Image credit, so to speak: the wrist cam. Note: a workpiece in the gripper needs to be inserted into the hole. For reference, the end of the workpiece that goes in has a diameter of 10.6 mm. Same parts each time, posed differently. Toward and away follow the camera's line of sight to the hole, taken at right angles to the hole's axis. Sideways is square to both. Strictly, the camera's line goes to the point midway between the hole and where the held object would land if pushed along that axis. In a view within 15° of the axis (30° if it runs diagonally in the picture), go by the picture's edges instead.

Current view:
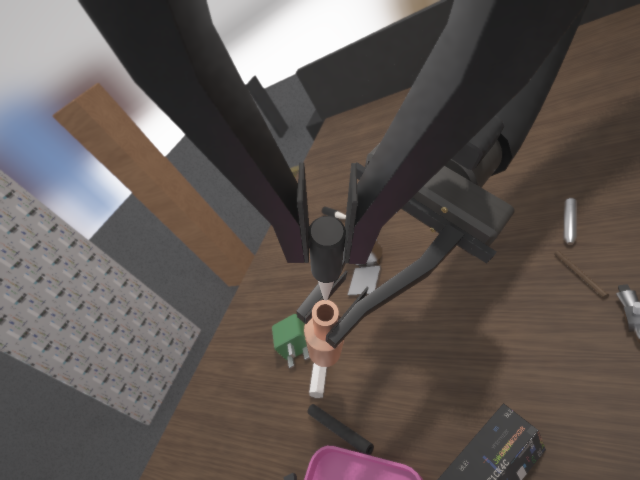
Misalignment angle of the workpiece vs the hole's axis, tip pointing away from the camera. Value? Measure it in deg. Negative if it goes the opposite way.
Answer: 0

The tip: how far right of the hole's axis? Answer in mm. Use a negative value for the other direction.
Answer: 0

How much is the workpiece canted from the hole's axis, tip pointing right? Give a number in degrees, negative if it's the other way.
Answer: 0

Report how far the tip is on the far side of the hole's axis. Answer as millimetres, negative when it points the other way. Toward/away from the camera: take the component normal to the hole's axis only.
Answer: 0
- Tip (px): [325, 298]

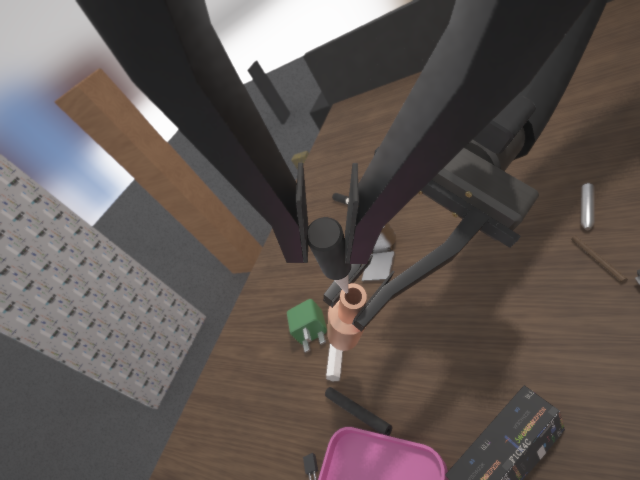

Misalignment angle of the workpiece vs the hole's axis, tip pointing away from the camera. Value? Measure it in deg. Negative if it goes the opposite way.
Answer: +4

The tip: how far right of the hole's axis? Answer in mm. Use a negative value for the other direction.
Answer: -5

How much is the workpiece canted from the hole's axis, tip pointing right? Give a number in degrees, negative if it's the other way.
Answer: +8

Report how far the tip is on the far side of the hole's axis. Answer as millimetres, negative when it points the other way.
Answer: -6
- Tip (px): [346, 291]

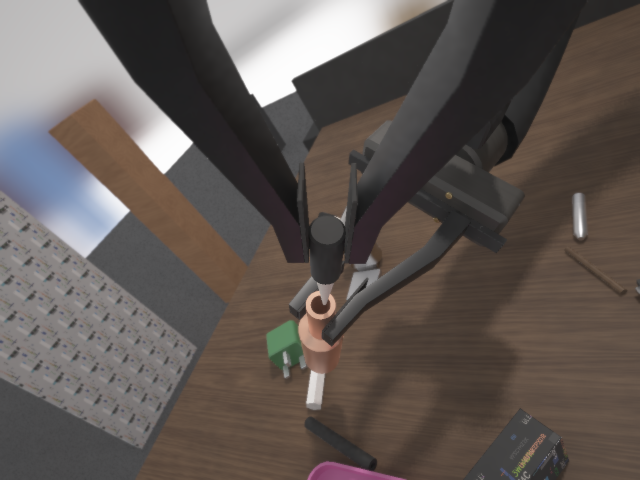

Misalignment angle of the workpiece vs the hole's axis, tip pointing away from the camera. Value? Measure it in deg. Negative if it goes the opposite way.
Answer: +1

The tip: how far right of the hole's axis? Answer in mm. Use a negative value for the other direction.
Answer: +2

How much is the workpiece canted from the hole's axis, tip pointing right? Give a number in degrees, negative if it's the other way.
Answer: -1

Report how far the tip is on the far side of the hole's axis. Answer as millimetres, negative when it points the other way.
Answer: 0
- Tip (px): [324, 303]

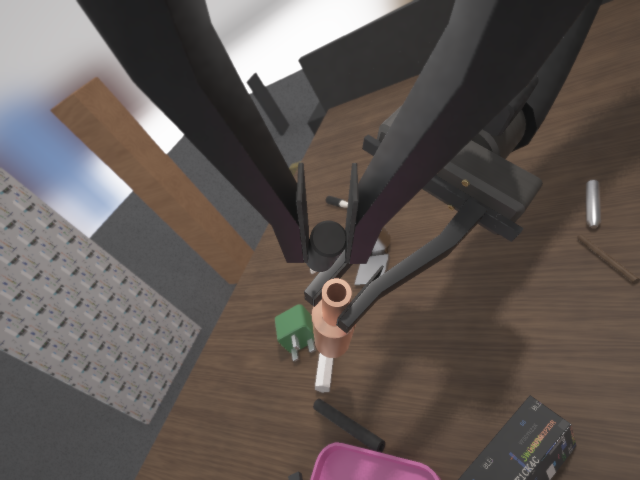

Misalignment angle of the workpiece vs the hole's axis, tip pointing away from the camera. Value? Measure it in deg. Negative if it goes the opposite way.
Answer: +13

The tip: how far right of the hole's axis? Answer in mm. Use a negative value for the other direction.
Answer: -14

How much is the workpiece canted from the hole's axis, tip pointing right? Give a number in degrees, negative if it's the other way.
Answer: -6

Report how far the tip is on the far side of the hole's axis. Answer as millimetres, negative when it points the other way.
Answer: +12
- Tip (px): [312, 271]

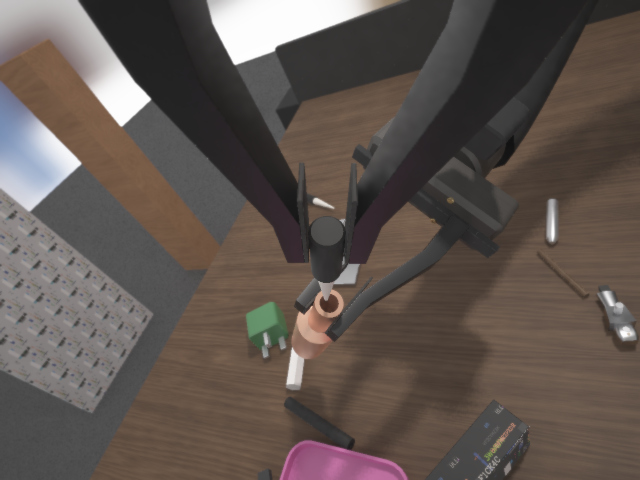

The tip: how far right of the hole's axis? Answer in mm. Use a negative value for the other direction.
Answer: -3

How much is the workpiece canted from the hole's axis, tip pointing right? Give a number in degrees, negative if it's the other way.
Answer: +7
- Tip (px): [326, 298]
